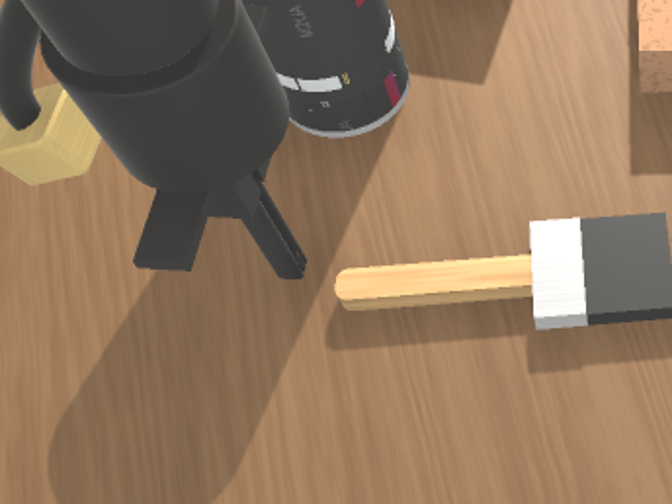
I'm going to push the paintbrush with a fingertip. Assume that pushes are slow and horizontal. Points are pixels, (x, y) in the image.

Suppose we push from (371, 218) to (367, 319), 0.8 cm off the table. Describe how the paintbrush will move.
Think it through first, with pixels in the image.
In the image, it goes mostly down.
The center of mass is at (544, 274).
The push's line passes left of the center of mass.
Pushing down, left of the center of mass, turns it counterclockwise.
Answer: It slides, and turns counterclockwise by about 15° (seen from above).
